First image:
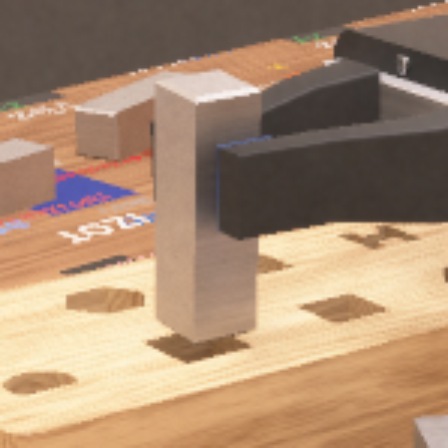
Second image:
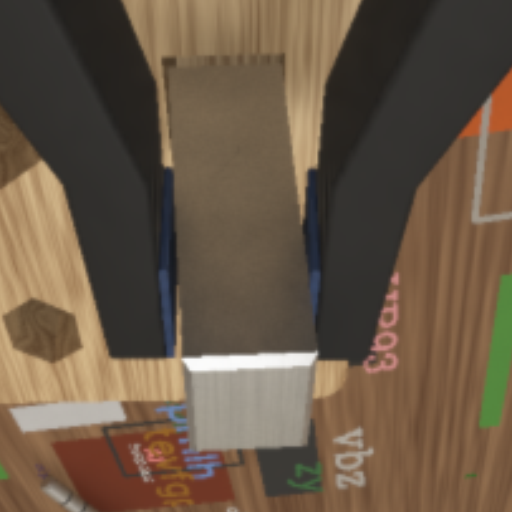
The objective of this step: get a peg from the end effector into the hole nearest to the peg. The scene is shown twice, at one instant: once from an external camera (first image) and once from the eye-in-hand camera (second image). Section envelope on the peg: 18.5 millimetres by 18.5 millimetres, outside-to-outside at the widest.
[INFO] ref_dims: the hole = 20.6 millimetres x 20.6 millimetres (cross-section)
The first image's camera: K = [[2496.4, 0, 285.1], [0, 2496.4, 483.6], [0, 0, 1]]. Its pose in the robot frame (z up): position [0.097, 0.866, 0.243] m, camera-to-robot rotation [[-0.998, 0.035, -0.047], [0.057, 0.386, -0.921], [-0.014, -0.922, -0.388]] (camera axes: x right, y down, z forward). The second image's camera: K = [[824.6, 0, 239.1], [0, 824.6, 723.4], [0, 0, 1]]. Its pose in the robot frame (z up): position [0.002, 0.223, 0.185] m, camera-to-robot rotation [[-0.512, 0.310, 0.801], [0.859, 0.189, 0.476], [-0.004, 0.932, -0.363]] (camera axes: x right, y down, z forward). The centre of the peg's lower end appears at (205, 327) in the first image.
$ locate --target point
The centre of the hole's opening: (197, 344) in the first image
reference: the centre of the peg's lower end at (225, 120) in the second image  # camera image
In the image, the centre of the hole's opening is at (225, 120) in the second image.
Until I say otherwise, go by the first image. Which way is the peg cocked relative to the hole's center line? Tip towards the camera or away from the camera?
Away
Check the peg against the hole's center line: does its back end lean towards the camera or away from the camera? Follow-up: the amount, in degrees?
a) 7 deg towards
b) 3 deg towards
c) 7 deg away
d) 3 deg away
b
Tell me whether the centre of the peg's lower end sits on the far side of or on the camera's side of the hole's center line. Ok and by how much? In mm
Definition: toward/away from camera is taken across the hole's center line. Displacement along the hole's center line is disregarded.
1.3 mm to the far side
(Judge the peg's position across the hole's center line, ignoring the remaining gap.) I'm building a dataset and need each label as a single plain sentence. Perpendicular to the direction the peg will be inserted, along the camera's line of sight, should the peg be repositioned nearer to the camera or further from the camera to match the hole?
It should be repositioned nearer to the camera.
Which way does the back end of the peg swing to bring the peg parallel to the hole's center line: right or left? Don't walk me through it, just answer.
Left
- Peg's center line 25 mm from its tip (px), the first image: (206, 234)
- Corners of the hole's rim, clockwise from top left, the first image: (141, 341), (208, 325), (254, 346), (186, 364)
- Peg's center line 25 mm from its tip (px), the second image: (233, 222)
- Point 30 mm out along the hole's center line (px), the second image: (223, 241)
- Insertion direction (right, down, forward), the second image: [0.00, -0.93, 0.36]
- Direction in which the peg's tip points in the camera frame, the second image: [-0.06, -0.93, 0.36]
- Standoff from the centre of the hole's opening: 3.9 mm
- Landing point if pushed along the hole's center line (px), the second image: (225, 105)
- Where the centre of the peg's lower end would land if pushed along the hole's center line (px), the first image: (206, 342)
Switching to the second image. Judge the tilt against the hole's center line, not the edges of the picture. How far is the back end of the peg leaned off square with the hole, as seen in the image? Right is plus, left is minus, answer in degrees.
4°
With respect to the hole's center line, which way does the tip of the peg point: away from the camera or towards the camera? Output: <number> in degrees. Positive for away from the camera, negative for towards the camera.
0
